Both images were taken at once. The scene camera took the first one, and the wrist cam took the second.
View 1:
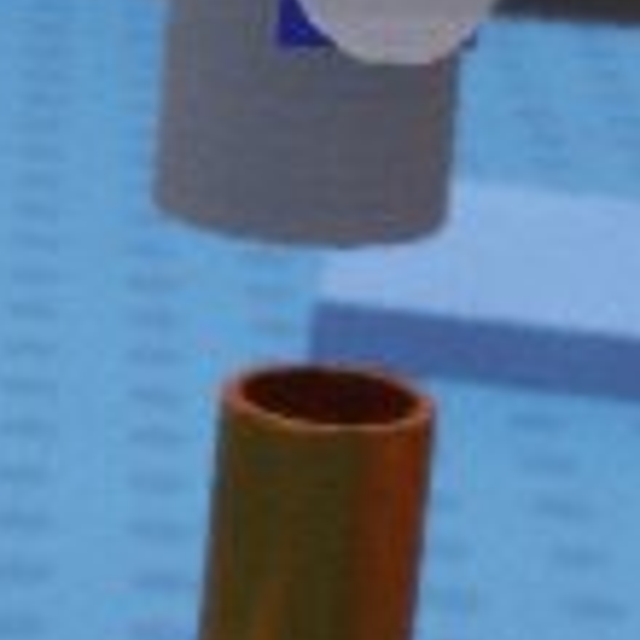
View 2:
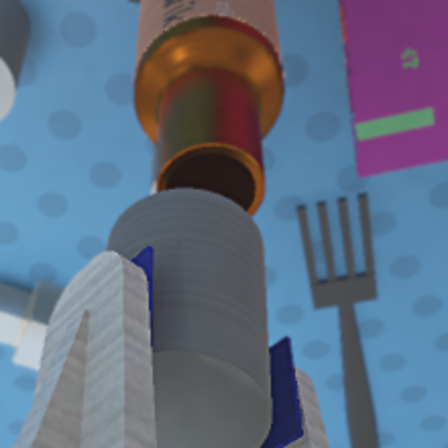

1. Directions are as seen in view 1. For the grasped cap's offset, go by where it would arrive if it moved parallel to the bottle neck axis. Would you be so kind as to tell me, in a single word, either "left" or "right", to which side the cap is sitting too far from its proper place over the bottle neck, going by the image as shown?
left
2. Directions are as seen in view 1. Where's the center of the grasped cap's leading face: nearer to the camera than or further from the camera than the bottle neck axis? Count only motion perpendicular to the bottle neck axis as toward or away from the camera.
Further
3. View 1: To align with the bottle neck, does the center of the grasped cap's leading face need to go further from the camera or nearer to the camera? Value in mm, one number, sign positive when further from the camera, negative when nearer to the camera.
-1
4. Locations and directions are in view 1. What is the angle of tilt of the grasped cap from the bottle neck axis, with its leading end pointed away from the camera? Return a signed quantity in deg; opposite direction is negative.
-2
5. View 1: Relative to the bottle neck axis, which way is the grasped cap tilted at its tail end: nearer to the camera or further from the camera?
Further
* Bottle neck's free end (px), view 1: (329, 396)
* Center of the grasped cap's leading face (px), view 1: (299, 212)
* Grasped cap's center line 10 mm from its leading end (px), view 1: (311, 66)
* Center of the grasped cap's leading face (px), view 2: (184, 253)
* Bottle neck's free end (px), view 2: (210, 191)
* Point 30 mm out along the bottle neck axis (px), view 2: (214, 351)
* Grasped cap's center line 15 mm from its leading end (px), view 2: (180, 335)
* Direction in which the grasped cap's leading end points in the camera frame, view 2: [0.10, -0.73, 0.68]
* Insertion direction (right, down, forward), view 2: [0.07, -0.75, 0.66]
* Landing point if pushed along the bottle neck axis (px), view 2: (185, 194)
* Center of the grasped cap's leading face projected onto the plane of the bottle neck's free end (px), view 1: (282, 386)
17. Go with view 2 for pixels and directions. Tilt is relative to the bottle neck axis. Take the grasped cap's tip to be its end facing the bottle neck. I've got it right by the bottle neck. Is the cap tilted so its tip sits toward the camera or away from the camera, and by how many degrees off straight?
Tip away from the camera, 2°
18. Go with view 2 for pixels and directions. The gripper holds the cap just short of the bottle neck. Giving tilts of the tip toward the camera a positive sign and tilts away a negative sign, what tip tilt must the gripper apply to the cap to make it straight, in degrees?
+2°
